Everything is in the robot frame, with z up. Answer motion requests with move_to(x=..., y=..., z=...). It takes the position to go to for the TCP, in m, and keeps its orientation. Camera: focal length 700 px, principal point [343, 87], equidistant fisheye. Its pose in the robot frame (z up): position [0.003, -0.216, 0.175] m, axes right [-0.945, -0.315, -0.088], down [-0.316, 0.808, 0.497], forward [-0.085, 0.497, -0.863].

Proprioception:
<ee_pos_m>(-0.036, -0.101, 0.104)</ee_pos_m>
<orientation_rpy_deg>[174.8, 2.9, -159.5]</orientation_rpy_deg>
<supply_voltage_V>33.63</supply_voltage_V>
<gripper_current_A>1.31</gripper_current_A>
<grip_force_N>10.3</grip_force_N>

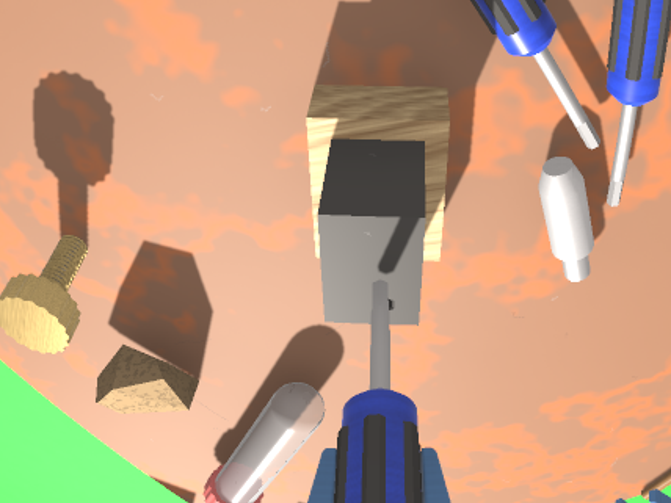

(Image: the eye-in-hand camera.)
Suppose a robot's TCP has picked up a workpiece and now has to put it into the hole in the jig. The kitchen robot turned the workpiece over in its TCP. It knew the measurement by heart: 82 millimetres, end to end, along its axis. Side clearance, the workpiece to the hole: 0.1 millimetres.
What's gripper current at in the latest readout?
1.31 A
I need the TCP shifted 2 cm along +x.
move_to(x=-0.016, y=-0.101, z=0.104)
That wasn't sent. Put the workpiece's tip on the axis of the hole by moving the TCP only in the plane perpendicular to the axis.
move_to(x=-0.040, y=-0.092, z=0.104)
